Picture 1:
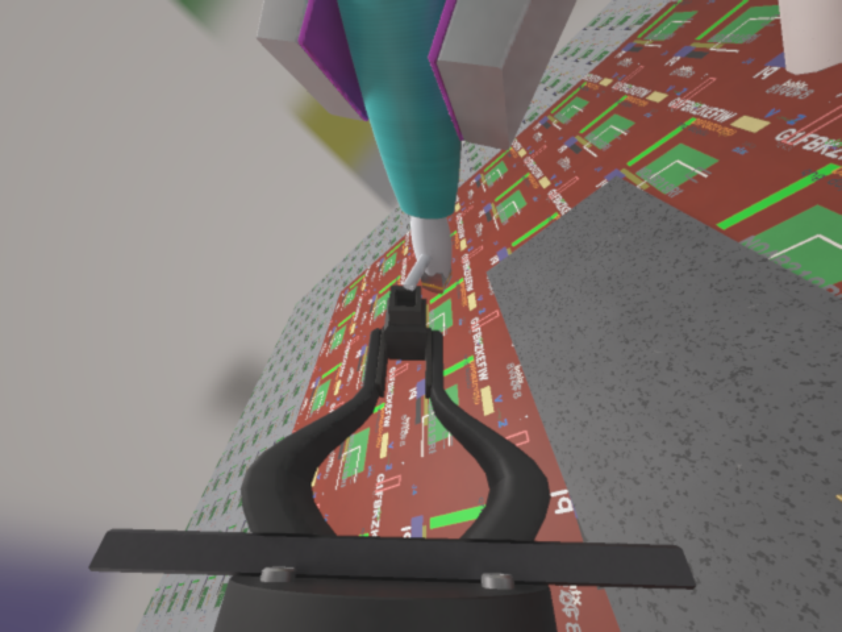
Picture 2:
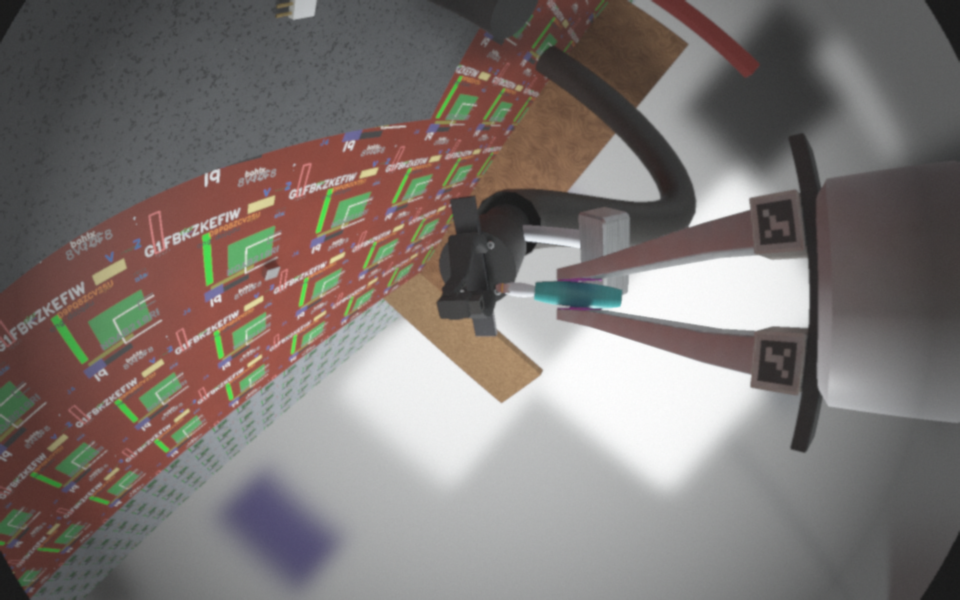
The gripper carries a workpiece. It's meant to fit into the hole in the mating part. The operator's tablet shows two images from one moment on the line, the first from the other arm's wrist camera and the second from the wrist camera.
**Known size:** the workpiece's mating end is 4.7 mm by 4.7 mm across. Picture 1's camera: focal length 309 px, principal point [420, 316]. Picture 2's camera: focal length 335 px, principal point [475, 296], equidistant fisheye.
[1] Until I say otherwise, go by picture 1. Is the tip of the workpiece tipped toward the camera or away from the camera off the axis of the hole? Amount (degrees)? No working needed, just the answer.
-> 0.2° toward
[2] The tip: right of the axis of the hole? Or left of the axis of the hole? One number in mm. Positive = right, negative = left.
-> +7.5
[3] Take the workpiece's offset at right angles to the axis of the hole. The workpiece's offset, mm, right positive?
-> 7.5 mm
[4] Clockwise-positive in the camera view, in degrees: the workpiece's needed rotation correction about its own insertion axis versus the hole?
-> -23.3°
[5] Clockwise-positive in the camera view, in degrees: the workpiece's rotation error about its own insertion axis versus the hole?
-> 23.3°
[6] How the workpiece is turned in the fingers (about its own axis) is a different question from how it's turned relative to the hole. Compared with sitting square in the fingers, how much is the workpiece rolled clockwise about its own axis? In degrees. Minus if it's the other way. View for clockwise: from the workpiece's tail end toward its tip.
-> -2.8
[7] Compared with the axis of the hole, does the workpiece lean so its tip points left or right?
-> Right
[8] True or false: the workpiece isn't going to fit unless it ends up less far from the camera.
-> False
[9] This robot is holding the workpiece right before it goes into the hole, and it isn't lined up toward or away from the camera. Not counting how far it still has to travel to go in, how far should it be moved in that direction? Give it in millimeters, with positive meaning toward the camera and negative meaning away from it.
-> -4.0 mm
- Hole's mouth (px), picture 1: [405, 297]
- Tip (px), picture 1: [438, 288]
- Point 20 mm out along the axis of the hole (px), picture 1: [401, 232]
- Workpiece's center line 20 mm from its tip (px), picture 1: [427, 209]
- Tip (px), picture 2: [496, 287]
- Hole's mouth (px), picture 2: [481, 304]
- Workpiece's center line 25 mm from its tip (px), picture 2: [543, 291]
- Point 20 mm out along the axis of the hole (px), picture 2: [518, 302]
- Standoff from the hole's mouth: 8.3 mm
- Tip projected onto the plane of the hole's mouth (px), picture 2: [481, 288]
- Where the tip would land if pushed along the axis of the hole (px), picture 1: [436, 311]
